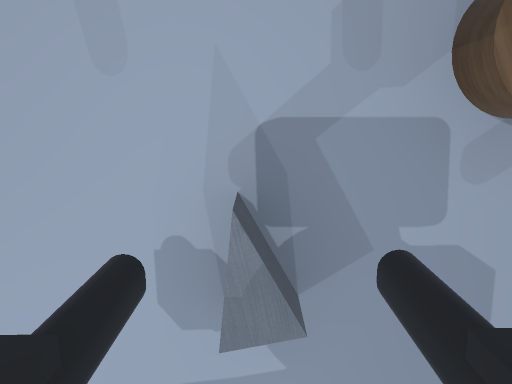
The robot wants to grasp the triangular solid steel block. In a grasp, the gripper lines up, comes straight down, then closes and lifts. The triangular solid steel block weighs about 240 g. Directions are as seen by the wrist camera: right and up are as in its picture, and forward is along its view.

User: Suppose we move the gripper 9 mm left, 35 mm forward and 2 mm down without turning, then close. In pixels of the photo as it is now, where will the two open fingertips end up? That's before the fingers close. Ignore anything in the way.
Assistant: [147, 263] and [328, 260]

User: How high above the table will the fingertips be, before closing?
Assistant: 11 mm

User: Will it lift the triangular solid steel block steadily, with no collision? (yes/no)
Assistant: yes

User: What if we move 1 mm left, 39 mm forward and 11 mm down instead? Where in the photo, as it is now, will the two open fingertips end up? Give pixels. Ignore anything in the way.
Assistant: [169, 283] and [346, 280]

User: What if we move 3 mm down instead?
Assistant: [146, 288] and [375, 284]

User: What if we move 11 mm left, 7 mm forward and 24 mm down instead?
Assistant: [120, 341] and [337, 338]
